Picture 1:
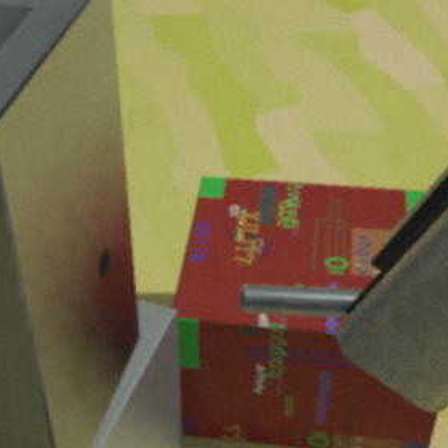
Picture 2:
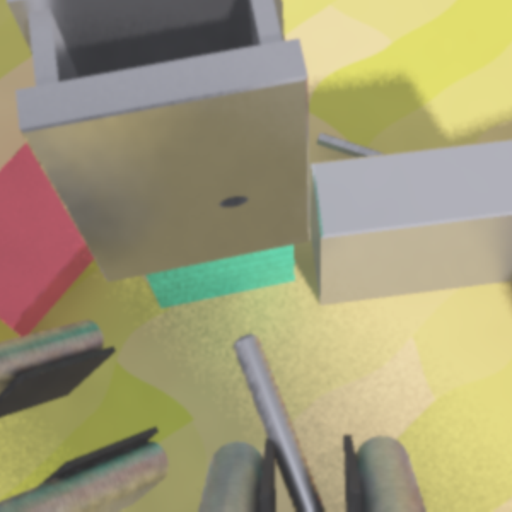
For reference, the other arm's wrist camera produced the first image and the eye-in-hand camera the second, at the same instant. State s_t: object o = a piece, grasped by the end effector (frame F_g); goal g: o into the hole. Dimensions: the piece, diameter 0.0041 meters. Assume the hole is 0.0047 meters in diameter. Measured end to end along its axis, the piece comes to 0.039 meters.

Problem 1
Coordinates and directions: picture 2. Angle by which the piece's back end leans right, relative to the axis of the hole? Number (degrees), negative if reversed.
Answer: 11

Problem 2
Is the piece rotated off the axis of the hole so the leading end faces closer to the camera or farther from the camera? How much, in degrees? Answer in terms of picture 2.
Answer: 0°

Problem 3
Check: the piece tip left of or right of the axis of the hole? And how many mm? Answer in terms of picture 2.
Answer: 2.2 mm left

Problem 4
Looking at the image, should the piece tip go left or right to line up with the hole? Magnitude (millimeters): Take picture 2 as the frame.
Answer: 2.2 mm right
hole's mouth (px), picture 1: (104, 263)
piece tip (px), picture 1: (240, 298)
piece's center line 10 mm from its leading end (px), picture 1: (310, 301)
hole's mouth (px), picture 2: (233, 201)
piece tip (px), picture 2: (244, 338)
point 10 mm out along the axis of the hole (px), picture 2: (244, 261)
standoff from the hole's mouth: 21.6 mm
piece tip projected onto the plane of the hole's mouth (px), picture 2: (220, 204)
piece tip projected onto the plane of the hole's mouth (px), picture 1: (99, 272)
